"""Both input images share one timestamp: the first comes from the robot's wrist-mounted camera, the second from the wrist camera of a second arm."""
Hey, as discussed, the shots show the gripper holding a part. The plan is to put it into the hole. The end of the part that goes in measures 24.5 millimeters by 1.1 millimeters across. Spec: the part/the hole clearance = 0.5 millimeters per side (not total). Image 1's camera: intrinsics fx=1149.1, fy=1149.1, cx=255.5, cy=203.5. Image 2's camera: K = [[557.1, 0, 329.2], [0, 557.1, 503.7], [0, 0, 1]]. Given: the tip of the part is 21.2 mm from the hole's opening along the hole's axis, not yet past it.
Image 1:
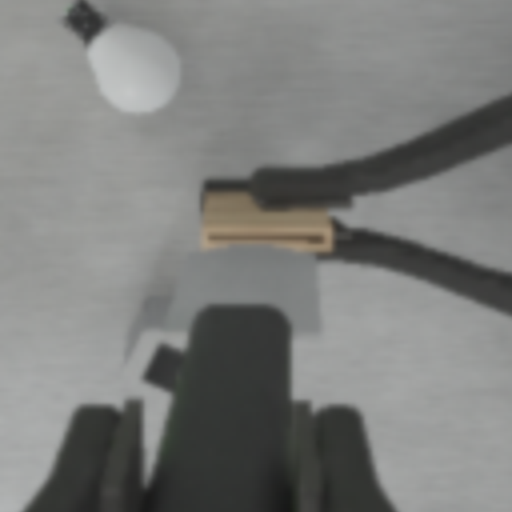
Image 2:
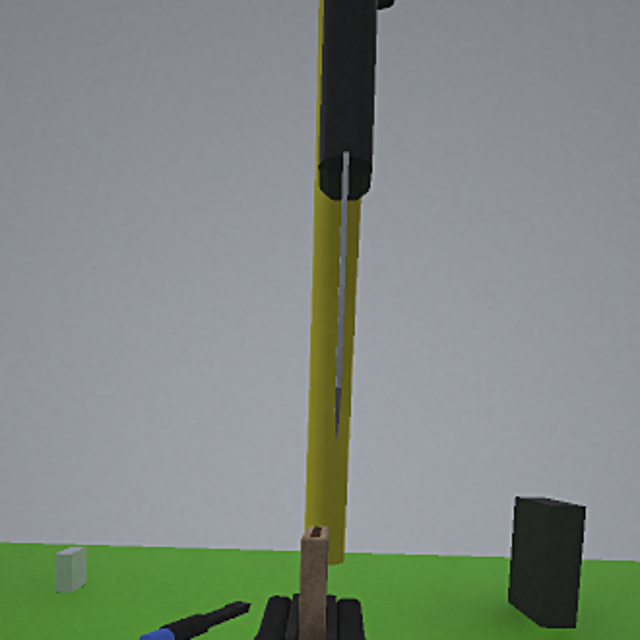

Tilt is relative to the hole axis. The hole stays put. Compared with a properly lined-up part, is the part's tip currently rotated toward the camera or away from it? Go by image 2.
The tip is rotated 2° toward the camera.
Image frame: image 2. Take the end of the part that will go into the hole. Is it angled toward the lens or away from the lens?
Toward the lens
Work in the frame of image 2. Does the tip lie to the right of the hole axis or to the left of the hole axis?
Right
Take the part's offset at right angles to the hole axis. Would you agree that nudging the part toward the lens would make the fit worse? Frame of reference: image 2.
No
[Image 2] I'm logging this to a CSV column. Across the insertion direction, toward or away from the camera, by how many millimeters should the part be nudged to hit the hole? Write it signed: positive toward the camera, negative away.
2.9
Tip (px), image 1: (254, 246)
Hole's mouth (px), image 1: (266, 238)
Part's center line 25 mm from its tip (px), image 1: (249, 281)
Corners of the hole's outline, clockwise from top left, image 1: (208, 233), (325, 234), (325, 243), (208, 242)
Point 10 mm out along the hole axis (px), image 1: (267, 249)
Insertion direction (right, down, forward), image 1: [-0.01, -0.22, 0.98]
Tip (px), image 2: (336, 435)
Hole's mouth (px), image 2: (316, 531)
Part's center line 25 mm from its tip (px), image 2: (340, 322)
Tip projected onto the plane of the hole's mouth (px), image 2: (333, 530)
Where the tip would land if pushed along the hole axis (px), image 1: (253, 221)
